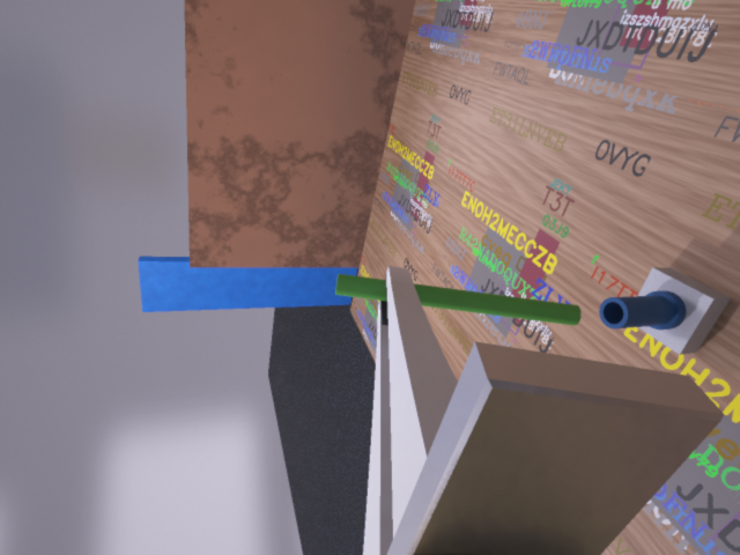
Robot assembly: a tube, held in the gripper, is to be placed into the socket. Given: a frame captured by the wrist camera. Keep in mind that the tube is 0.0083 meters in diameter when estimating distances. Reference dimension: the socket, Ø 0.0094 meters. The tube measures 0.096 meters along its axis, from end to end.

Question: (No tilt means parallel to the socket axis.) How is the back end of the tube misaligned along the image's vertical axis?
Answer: Tilted up

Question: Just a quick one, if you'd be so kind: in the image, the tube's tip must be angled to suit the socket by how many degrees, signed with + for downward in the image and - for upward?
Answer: -11°

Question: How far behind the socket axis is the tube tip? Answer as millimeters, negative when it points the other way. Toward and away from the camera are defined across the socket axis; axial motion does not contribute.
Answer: 0.0

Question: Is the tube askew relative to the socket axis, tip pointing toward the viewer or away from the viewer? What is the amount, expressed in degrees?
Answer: toward, 19 deg

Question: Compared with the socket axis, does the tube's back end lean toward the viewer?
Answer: no
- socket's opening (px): [613, 313]
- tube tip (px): [575, 315]
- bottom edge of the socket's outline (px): [614, 324]
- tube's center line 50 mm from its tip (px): [452, 299]
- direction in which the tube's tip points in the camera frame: [0.99, 0.13, 0.04]
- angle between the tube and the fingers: 92 deg
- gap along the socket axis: 21.3 mm
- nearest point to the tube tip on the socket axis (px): [575, 315]
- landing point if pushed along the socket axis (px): [613, 313]
